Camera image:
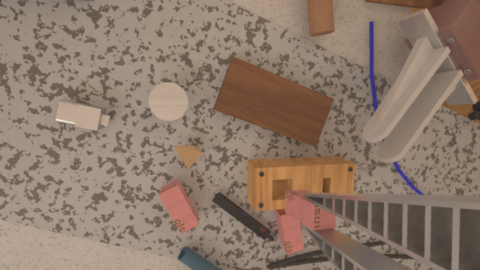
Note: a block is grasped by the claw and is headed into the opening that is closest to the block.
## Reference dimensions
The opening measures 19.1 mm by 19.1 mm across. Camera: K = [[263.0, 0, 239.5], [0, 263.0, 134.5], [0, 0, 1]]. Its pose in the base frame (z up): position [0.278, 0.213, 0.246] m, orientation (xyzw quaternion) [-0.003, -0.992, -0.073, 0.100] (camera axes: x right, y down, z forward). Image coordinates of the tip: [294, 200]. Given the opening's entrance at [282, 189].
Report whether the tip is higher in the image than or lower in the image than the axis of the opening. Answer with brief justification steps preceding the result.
Tip at [294, 200], opening at [282, 189]
Gap along the axis ≈ 16.4 mm
Pushed straight in, it lands at [287, 193]
Its miss has a component of 4.6 px toward the bottom of the picture
Scale that way ≈ 1.06 px/mm
Offset = 4.6 / 1.06 = 4.3 mm
Answer: Lower

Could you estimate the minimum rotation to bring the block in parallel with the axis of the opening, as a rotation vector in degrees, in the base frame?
[-7, 5, 0]

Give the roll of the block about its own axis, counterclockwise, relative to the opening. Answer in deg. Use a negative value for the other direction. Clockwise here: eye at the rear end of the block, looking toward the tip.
-2

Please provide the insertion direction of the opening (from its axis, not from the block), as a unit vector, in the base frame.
[0.00, 0.00, -1.00]

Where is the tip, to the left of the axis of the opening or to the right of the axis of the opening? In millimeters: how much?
Right, 4.9 mm

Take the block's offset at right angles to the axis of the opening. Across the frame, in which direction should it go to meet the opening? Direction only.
left

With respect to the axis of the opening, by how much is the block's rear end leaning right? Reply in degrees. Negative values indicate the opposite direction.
5

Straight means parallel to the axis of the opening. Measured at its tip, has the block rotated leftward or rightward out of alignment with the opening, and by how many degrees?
Leftward, 5°

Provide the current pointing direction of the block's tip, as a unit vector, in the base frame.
[0.09, 0.12, -0.99]

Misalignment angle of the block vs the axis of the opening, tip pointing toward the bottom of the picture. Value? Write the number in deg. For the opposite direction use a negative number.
7

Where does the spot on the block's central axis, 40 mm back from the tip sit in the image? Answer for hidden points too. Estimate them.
[322, 215]

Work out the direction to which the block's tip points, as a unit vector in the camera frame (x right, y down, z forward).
[-0.29, -0.02, 0.96]

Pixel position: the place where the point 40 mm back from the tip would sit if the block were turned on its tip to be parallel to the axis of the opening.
[317, 222]
